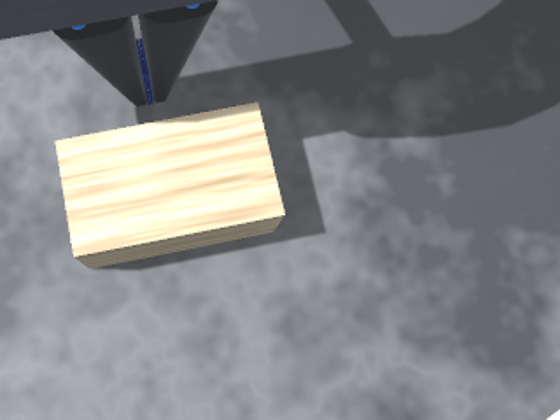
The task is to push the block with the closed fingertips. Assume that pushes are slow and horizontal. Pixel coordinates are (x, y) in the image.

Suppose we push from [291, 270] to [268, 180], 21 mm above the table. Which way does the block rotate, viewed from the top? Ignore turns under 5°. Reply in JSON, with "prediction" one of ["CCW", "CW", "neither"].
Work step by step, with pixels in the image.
In the image, it goes mostly up.
The center of mass is at [170, 189].
The push's line passes right of the center of mass.
Pushing up, right of the center of mass, turns it counterclockwise.
Answer: {"prediction": "CCW"}
